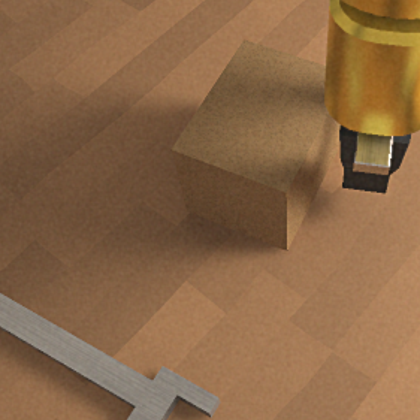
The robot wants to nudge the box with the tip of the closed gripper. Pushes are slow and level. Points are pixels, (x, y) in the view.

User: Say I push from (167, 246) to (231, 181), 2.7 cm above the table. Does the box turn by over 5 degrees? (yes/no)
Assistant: no
